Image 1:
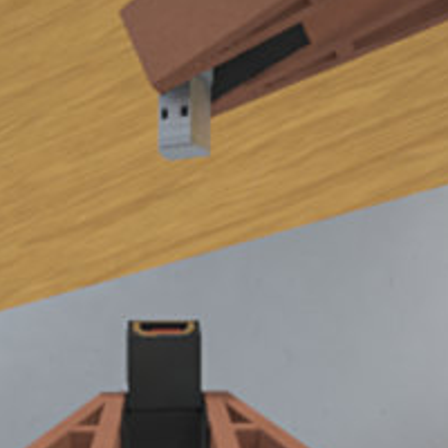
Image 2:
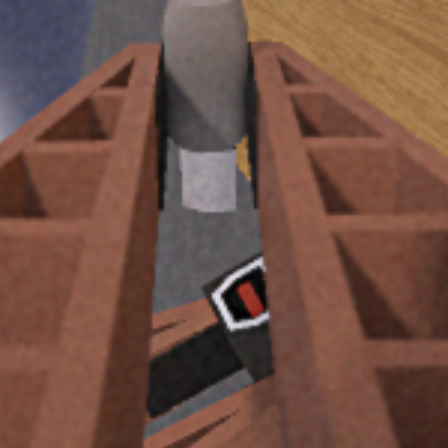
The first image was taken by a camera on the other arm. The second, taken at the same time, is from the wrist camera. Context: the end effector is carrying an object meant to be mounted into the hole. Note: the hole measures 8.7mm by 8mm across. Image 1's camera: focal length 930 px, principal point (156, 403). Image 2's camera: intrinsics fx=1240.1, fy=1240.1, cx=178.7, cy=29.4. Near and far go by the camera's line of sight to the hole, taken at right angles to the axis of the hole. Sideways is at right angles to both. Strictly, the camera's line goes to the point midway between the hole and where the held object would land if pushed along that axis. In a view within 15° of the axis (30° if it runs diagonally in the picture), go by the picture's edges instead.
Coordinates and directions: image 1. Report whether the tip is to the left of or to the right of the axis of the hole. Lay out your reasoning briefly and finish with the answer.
Tip at (181, 152), hole at (163, 327)
Gap along the axis ≈ 29.9 mm
Pushed straight in, it lands at (182, 324)
Its miss has a component of 18.9 px to the right
Scale that way ≈ 5.6 px/mm
Offset = 18.9 / 5.6 = 3.4 mm
Answer: right

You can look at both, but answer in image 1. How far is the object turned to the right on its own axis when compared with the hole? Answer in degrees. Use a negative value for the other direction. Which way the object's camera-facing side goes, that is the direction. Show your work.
Across its tip, its midline runs from (159, 155) to (204, 150)
Matched to the hole, that would run from (158, 152) to (205, 152)
So it's rolled about 20° to the left
Answer: -20

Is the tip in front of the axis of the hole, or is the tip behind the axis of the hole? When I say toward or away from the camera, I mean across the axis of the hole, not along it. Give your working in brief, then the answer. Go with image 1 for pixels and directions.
Image 1: tip at (181, 152), hole at (163, 327)
Image 2: tip at (208, 192), hole at (248, 296)
Let g be the gap along the axis, d the offset away from image 1's camera, and s the offset to the right in image 1
s ≈ 3.4 mm
In image 1 it looks 29.7 mm out along the axis: 0.97 g + 0.23 d = 29.7
In image 2 it looks 2.5 mm across the axis (right is positive): 1.0 d - 0.03 s = 2.5
Solving: g = 30.0 mm, d = 2.6 mm
Answer: behind

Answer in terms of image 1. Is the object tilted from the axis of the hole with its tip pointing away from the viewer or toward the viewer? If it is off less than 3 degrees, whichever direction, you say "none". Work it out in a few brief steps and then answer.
If it were straight, the object would be seen about 87° from end-on
It's seen about 107° from end-on
Its back end leans 107 - 87 = 20° away from the viewer, so its tip points toward the viewer
Answer: toward
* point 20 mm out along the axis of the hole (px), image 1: (162, 213)
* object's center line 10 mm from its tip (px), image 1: (181, 94)
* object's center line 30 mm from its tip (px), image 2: (205, 23)
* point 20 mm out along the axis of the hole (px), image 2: (207, 225)
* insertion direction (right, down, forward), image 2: [0.35, 0.67, 0.65]
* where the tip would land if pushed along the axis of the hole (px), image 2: (271, 303)

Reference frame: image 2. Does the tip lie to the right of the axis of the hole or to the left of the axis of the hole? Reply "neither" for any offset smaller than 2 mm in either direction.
right

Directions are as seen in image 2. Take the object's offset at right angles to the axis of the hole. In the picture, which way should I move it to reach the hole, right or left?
left
